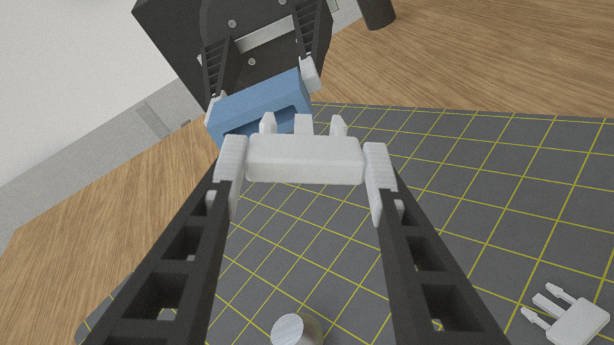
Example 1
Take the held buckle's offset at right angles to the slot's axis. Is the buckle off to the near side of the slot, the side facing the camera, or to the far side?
near

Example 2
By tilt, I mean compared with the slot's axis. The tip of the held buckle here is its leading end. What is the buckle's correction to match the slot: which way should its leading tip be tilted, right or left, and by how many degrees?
Left, 2 degrees

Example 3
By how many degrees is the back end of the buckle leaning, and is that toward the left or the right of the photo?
2°, toward the left.

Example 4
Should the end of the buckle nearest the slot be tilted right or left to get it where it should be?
left

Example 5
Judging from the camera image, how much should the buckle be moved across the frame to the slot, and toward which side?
15.2 mm toward the left

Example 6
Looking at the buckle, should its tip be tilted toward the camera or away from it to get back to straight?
toward

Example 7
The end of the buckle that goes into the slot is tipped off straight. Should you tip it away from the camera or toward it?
toward

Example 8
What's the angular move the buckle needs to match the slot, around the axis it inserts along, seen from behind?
26 degrees counterclockwise
